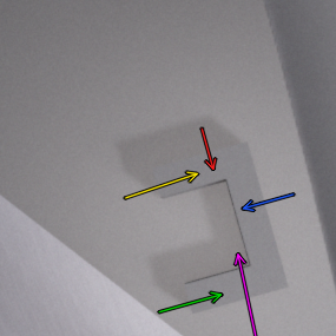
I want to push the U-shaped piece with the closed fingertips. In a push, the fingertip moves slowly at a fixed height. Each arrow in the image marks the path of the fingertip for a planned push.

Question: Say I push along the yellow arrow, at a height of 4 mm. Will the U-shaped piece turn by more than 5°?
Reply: Yes.
